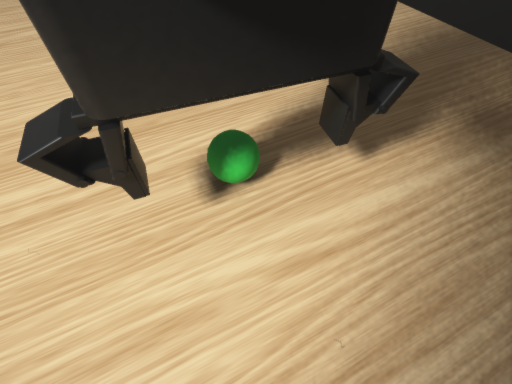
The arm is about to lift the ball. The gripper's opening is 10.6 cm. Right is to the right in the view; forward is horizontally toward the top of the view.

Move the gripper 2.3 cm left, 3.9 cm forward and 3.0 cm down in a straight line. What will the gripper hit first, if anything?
Nothing
